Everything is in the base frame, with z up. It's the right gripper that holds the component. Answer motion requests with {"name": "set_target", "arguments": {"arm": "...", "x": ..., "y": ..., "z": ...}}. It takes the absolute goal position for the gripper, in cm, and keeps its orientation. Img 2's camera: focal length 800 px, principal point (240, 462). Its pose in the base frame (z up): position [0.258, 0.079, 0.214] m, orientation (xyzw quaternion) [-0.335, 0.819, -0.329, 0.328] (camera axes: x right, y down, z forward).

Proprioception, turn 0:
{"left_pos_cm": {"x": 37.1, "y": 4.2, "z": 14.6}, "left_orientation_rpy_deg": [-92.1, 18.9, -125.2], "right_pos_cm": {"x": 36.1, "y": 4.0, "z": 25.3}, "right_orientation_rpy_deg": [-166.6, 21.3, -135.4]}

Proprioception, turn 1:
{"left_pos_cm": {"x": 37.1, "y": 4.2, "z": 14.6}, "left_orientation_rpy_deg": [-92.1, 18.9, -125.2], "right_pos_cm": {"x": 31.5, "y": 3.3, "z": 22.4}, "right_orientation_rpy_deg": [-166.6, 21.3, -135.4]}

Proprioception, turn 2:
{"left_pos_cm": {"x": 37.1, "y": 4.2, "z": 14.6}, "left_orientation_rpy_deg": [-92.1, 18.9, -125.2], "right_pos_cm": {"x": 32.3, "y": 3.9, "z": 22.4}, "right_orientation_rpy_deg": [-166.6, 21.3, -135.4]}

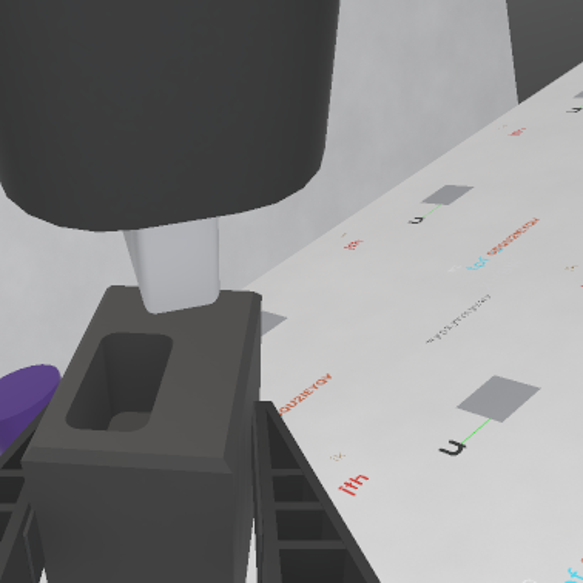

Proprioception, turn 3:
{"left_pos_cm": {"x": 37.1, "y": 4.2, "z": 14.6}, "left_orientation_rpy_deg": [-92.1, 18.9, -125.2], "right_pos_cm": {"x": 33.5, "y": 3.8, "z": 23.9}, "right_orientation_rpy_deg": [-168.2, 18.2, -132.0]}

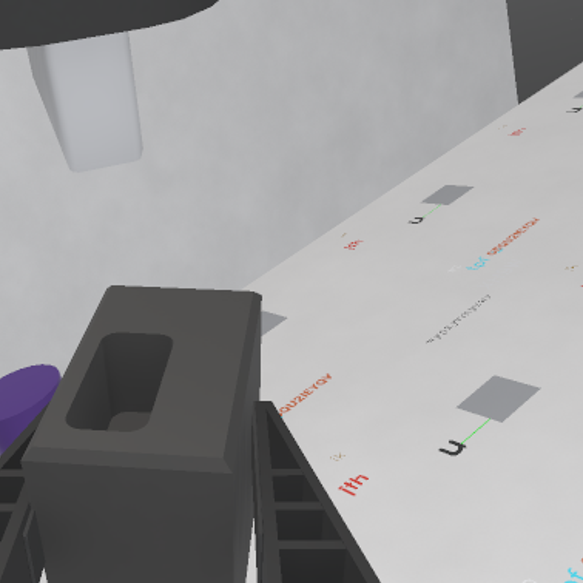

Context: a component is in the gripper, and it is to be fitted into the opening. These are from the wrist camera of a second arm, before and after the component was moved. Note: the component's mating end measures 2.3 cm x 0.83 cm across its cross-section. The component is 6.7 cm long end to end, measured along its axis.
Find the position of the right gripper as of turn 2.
{"x": 32.3, "y": 3.9, "z": 22.4}

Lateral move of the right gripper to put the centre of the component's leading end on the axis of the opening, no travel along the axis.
{"name": "set_target", "arguments": {"arm": "right", "x": 33.7, "y": 3.6, "z": 23.9}}

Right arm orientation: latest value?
[-168.2, 18.2, -132.0]
